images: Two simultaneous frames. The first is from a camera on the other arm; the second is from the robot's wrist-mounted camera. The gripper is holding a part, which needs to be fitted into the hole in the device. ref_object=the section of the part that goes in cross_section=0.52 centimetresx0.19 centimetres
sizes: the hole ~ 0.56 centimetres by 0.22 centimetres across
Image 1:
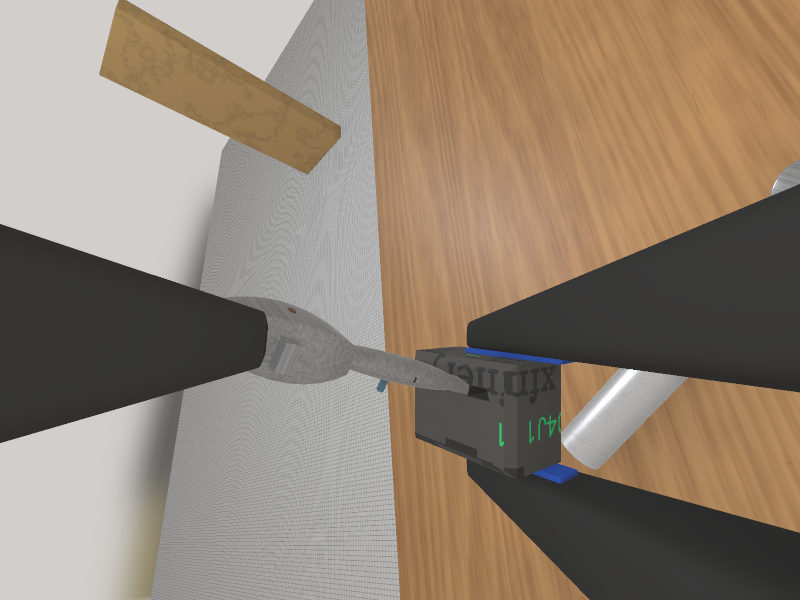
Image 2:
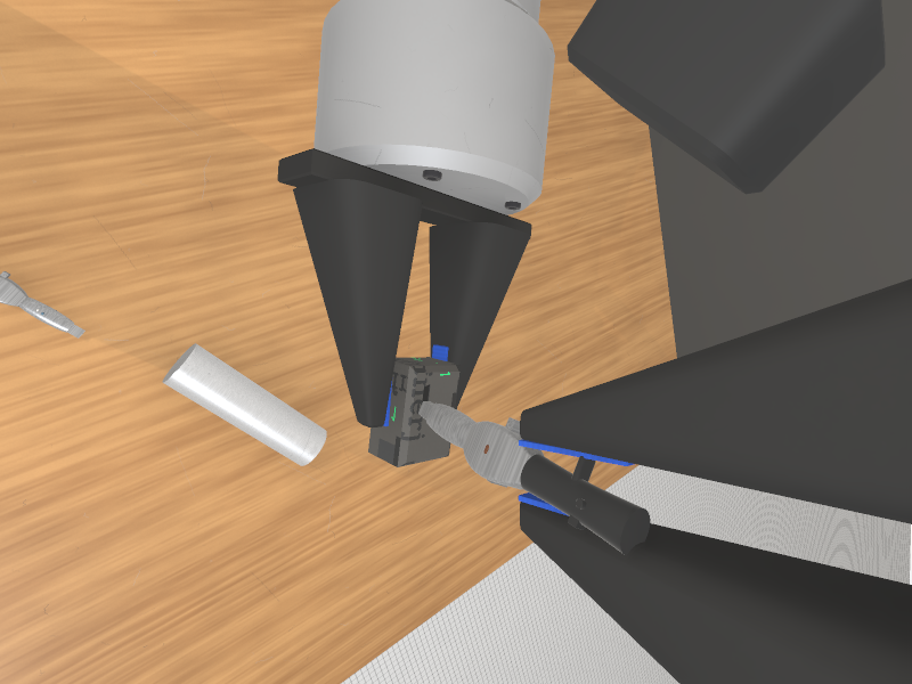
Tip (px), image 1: (461, 384)
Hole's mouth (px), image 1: (478, 392)
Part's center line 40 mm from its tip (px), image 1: (281, 339)
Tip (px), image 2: (423, 408)
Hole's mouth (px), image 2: (426, 394)
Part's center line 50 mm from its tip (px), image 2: (530, 471)
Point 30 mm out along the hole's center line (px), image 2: (507, 421)
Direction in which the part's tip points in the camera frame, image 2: [-0.49, -0.13, 0.86]
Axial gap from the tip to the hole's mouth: 0.5 mm
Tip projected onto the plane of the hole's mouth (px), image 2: (421, 407)
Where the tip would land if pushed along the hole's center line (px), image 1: (463, 384)
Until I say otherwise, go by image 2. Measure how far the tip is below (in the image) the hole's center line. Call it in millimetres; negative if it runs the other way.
4.1
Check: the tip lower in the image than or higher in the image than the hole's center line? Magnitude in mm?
Lower, 4.1 mm
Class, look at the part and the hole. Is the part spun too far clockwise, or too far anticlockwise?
clockwise
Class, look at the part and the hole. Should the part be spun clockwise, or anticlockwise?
anticlockwise
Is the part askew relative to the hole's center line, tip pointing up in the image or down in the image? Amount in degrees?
Up, 5°
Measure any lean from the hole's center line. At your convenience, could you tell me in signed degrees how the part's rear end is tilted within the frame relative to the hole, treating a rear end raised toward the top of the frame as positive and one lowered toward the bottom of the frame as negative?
-5°
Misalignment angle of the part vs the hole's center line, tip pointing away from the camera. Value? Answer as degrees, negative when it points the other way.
16
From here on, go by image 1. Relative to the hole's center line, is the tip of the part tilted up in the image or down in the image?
Down
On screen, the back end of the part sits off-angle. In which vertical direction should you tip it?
Down
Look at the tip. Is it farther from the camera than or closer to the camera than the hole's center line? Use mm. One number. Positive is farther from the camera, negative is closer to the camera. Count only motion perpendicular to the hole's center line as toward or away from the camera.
3.5
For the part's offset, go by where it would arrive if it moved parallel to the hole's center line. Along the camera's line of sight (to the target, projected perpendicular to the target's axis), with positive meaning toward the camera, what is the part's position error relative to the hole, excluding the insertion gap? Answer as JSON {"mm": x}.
{"mm": -3.5}
